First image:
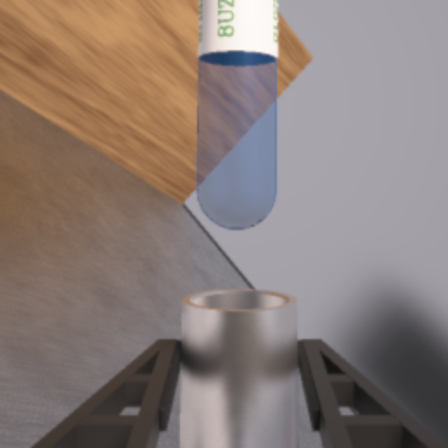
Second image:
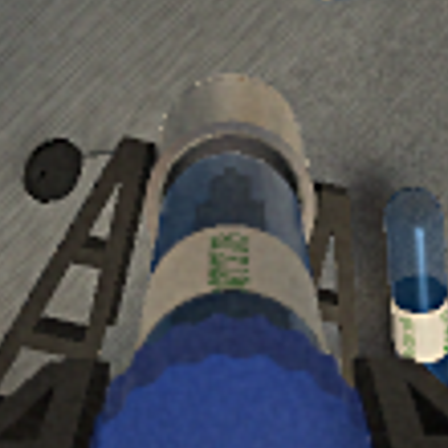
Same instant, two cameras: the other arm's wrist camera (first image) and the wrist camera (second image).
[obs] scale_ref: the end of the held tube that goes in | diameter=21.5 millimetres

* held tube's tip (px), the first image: [236, 229]
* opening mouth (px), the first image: [239, 298]
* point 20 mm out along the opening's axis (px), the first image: [240, 218]
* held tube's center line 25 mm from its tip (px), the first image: [237, 134]
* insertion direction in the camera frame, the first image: [0.00, 0.99, -0.14]
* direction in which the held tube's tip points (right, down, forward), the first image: [-0.01, 0.99, -0.13]
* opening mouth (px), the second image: [230, 206]
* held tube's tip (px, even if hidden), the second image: [230, 206]
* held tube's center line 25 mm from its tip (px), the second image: [230, 258]
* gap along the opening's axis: 16.8 mm
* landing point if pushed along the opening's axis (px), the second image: [230, 179]
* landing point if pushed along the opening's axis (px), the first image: [235, 295]
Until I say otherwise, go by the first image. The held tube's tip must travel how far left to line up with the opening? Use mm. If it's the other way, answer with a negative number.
-1.0
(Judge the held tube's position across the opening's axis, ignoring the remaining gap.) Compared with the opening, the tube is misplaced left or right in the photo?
Left
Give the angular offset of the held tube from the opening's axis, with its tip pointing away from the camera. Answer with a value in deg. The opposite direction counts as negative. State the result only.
1
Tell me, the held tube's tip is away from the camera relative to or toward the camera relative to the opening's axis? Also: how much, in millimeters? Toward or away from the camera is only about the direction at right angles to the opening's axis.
away, 4.3 mm
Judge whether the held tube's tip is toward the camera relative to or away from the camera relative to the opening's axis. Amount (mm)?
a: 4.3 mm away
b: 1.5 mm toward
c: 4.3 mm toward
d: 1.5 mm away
a
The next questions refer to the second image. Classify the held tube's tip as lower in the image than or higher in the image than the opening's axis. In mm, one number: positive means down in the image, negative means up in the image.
-4.5
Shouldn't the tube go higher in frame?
No
